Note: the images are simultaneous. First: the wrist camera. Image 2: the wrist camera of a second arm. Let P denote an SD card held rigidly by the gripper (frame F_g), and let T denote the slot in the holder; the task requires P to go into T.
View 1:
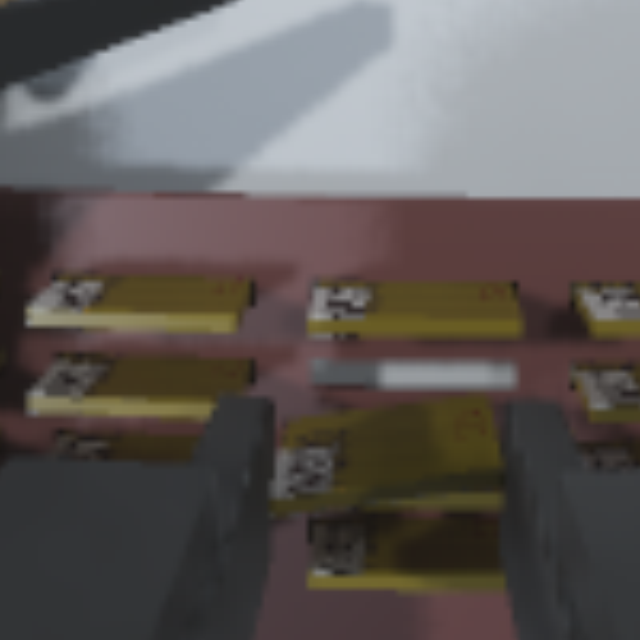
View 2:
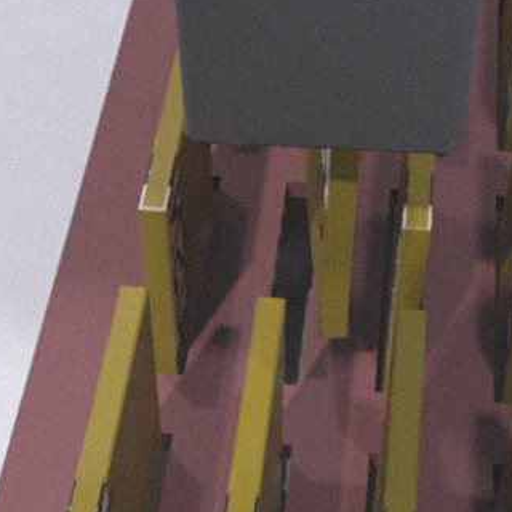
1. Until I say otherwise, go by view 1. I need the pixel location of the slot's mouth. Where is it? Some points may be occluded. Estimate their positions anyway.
(412, 375)

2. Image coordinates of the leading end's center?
(388, 414)

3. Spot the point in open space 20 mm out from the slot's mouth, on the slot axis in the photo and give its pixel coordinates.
(414, 416)

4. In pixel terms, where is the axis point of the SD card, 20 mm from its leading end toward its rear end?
(387, 460)

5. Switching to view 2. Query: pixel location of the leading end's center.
(322, 233)

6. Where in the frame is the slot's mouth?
(292, 276)

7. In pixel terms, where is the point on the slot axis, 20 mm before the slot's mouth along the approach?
(297, 108)

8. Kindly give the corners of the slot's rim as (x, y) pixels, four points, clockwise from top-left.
(286, 181), (324, 183), (299, 385), (257, 381)

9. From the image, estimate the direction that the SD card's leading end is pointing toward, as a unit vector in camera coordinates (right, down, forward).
[0.04, 0.62, 0.79]

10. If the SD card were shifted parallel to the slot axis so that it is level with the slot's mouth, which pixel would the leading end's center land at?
(318, 302)

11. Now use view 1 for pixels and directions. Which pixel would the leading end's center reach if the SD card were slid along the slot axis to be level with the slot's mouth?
(388, 395)

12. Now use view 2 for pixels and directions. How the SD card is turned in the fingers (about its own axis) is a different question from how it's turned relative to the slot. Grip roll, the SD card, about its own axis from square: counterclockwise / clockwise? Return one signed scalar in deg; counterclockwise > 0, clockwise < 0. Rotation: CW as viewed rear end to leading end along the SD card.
9

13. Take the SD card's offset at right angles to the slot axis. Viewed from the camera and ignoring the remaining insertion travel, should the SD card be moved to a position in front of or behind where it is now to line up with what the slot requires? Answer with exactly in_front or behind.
behind

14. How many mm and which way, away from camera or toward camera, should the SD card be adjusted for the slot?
3.1 mm away from the camera.

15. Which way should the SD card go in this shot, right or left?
It should go left.

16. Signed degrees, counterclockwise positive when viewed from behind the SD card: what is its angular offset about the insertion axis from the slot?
+9

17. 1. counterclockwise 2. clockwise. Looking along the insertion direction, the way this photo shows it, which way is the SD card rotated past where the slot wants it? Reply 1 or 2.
1
